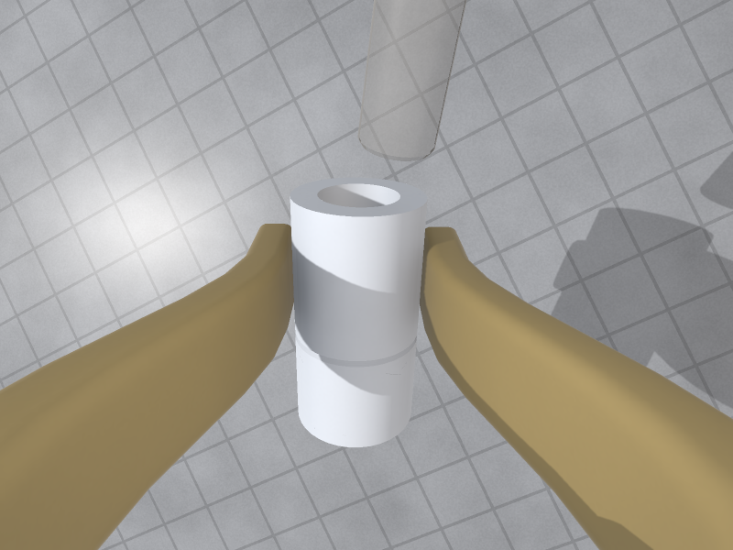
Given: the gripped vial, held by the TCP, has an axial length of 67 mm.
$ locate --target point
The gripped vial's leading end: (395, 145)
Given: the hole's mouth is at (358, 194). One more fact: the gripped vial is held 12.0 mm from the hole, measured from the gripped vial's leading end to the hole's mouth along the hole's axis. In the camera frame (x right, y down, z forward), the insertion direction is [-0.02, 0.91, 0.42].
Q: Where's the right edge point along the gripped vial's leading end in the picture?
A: (430, 150)

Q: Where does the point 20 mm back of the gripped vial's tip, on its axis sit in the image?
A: (416, 22)

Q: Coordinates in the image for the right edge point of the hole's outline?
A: (400, 196)

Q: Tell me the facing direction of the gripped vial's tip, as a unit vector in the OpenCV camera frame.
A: [-0.12, 0.80, 0.59]

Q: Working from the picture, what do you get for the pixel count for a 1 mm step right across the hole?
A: 4.9

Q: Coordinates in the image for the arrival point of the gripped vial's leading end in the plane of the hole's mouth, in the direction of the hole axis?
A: (392, 211)

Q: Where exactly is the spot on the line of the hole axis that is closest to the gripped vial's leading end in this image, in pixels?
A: (360, 134)

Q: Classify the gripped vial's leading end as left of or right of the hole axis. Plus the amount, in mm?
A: right, 7 mm

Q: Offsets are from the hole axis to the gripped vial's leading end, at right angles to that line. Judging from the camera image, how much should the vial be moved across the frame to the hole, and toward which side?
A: 7 mm toward the left

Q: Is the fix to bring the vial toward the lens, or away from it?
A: Away from the lens, 10 mm.

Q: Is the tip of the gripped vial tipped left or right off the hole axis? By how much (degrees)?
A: left, 6.1 degrees

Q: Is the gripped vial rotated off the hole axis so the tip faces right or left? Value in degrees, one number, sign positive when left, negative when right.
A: +6.1

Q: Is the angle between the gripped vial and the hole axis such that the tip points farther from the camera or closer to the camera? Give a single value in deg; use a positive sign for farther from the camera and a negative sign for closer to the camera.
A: +11.5

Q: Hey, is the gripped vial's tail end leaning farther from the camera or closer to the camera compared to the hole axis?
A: closer
